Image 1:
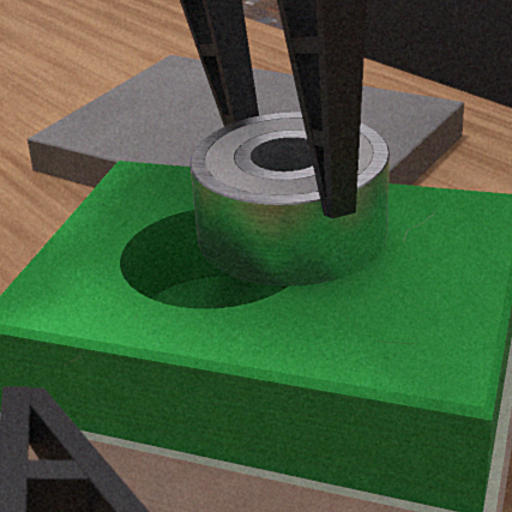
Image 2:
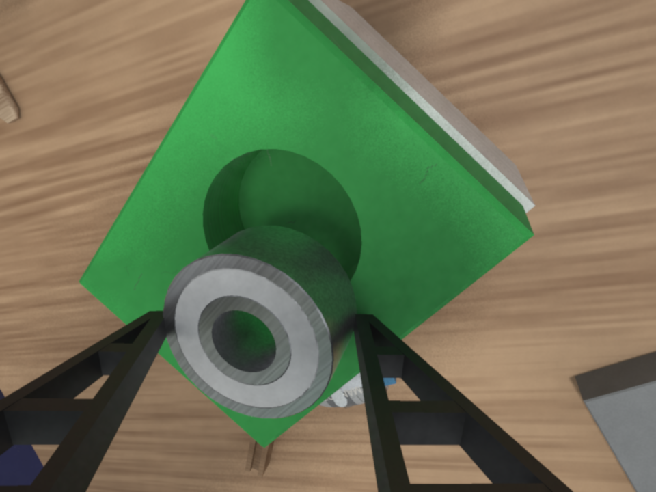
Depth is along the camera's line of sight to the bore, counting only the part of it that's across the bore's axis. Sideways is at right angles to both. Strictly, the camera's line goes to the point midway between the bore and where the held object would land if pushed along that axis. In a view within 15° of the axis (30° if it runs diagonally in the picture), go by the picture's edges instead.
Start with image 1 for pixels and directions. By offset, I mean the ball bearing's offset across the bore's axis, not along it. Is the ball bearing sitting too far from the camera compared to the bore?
Yes
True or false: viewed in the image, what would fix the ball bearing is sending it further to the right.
False
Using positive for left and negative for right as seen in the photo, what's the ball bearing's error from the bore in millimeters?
-17.6 mm
